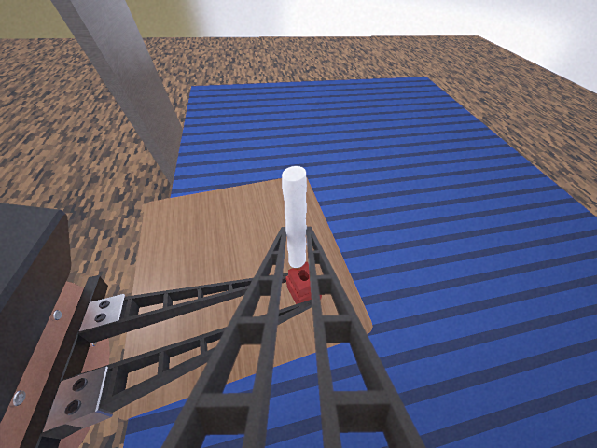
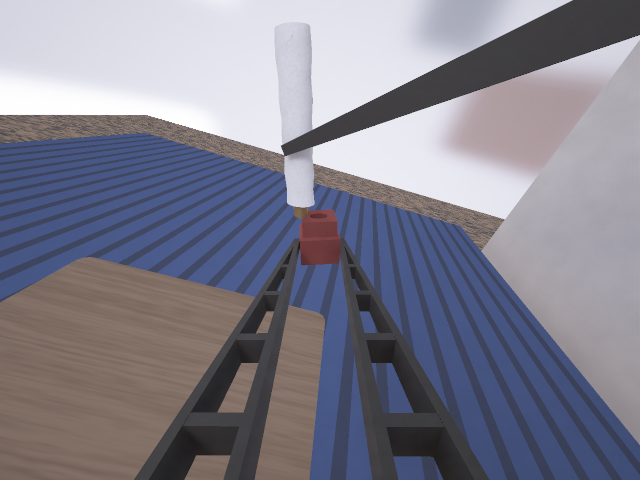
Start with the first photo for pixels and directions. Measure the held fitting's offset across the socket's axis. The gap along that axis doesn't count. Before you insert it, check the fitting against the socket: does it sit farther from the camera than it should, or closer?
Farther
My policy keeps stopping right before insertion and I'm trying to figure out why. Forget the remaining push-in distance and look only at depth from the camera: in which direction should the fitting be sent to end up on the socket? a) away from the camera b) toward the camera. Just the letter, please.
b
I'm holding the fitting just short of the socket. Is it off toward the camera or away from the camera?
It's off away from the camera.
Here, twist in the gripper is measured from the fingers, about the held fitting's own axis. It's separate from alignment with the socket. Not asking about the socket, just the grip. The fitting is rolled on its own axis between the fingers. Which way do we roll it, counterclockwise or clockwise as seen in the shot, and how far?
Counterclockwise, 14.8°
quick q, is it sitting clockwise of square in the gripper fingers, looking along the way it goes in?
yes
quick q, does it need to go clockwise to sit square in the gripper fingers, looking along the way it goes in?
no
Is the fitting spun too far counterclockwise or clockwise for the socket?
Clockwise
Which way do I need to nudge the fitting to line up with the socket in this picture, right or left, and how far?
Right, 3.8 mm
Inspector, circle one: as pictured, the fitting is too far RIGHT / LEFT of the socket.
Left
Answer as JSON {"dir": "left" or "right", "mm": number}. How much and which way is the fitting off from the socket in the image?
{"dir": "left", "mm": 3.8}
